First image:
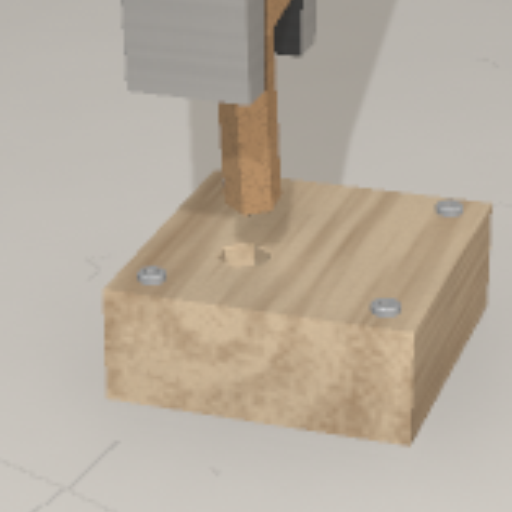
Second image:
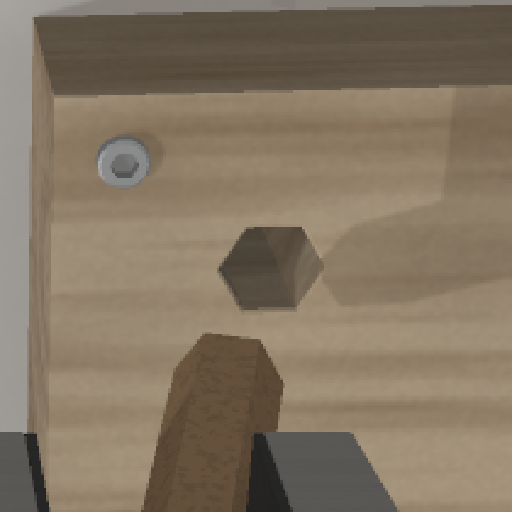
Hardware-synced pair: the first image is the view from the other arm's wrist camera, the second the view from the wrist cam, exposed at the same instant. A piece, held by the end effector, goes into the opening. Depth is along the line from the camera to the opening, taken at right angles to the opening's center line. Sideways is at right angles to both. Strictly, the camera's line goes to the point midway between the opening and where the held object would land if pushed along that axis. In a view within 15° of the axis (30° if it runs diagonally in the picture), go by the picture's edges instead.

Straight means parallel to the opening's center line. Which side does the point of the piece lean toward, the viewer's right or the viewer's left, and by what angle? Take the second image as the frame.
The viewer's right, 15°
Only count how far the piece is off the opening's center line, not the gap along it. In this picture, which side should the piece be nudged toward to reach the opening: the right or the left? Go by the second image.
It should be nudged toward the right.
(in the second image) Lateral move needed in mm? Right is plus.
6.1 mm
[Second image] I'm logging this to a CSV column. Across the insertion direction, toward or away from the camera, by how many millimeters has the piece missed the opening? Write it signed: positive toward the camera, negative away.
-1.0
